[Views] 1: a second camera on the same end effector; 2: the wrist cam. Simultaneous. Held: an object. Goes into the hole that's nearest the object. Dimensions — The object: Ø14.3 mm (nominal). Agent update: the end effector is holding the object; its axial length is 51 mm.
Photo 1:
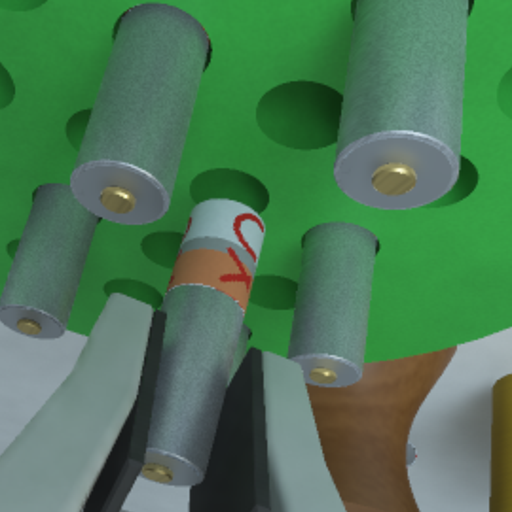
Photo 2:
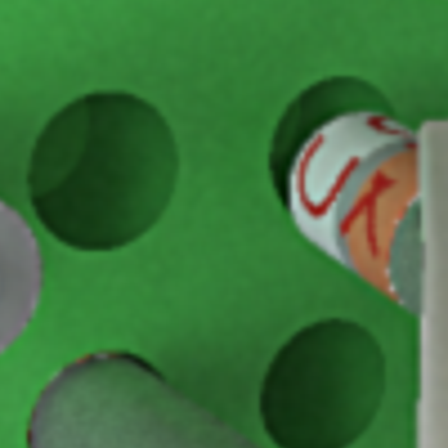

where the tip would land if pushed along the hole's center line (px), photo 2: (304,160)

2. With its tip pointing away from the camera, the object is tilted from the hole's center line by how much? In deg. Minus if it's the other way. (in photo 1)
4.4

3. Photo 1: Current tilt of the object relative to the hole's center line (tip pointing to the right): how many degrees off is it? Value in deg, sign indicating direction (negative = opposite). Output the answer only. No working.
3.1
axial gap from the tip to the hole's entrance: 9 mm
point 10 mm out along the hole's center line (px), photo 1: (220,236)
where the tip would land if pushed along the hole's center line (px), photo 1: (235,183)
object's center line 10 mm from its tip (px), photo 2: (403,213)

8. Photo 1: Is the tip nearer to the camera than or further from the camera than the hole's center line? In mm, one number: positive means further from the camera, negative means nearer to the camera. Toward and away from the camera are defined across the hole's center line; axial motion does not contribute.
-4

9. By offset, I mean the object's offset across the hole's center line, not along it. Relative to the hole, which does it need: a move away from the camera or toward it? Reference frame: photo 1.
away
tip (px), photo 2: (352,181)
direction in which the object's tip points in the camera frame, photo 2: [-0.50, -0.36, 0.79]
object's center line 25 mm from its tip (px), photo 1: (196,335)
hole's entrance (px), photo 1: (229,194)
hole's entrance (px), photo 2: (336,151)
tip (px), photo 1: (227,223)
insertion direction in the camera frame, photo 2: [-0.55, -0.28, 0.79]
